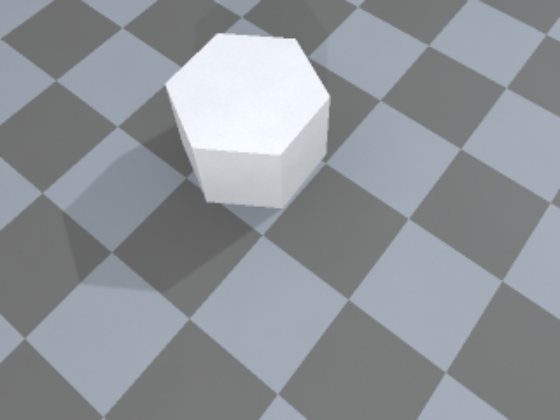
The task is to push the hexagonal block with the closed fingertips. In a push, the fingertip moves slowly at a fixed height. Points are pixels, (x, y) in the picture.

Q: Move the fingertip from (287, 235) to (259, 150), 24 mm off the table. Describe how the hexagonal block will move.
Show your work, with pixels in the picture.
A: In the picture, it goes mostly up.
The center of mass is at (250, 121). Projected to the push's height, it's at (249, 114).
The push's line passes through the center of mass.
Pushing up, through the center of mass, slides it with almost no turn.
Answer: It slides along with almost no turn.
